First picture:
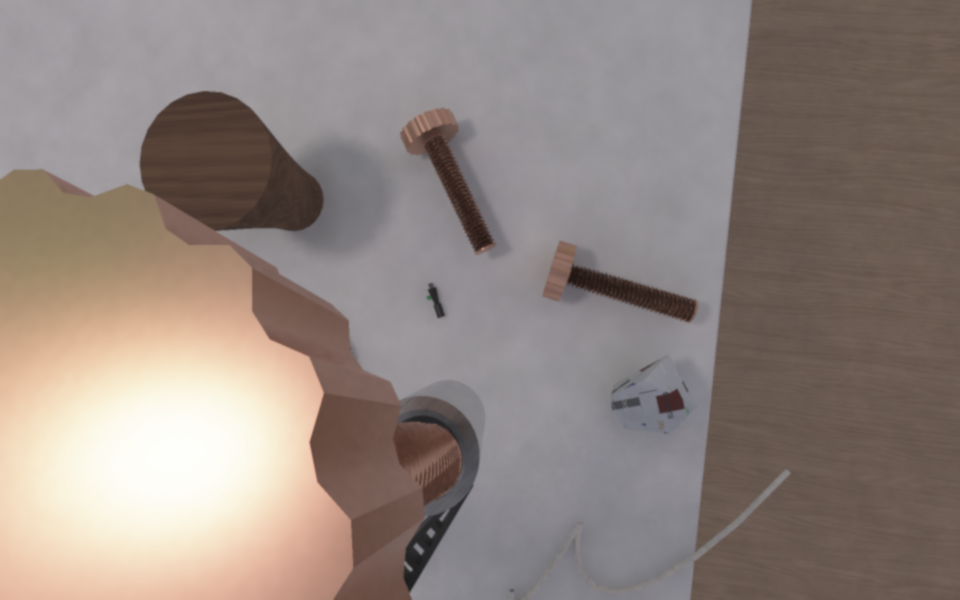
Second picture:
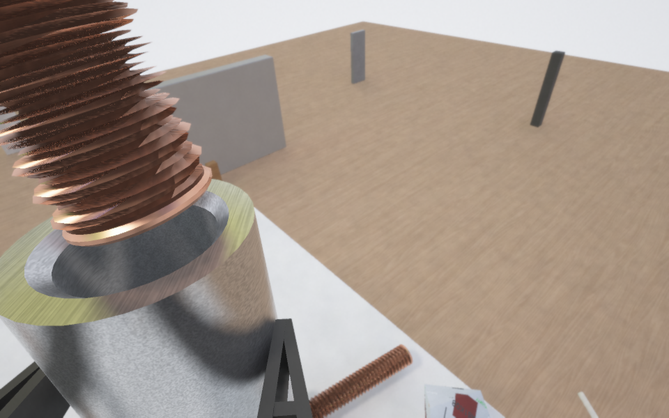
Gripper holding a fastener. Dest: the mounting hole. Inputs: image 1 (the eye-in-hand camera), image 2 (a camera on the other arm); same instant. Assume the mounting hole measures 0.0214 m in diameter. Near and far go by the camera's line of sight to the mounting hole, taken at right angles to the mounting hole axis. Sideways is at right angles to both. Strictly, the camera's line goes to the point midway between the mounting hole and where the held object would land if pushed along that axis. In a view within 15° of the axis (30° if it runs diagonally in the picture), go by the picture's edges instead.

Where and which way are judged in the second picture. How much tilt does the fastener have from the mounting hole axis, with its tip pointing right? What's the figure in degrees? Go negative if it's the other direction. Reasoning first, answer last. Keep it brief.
Tip at [144, 205]
20 mm back along its center line: [52, 49]
If it were straight, that would be at [80, 44]
The difference has a component of 28.4 px left
At about 10.88 px/mm, that's 28.4 / 10.88 = 2.6 mm
Its tail end leans asin(2.6 / 20) = 7° that way, so its tip points right
So: 7
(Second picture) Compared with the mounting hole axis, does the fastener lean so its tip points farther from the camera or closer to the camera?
Closer
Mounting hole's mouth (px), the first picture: [421, 455]
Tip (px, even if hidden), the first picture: [427, 460]
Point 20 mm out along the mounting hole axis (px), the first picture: [409, 472]
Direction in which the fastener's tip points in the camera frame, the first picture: [0.13, 0.24, 0.96]
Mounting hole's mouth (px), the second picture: [135, 230]
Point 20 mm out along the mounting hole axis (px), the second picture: [70, 81]
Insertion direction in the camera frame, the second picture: [0.06, 0.85, 0.52]
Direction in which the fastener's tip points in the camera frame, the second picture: [0.24, 0.84, 0.49]
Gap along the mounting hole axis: 3.4 mm
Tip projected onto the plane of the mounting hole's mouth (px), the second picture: [152, 225]
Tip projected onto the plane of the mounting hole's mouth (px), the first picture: [428, 458]
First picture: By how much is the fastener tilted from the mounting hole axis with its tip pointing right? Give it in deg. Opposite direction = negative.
6
